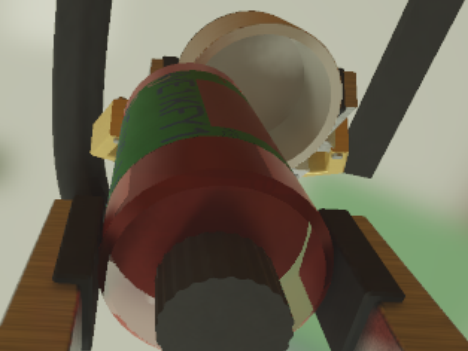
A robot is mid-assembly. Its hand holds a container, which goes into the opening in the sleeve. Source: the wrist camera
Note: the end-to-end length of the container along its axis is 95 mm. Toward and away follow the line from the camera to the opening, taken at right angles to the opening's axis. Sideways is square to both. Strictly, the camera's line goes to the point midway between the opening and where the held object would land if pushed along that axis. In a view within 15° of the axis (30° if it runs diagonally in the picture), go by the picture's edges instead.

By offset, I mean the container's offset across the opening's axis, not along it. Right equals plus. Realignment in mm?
24.3 mm
